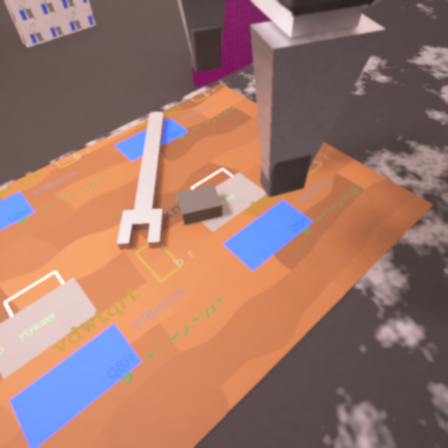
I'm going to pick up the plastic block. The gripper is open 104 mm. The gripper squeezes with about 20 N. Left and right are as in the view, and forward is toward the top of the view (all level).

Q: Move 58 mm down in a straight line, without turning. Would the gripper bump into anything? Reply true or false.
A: false
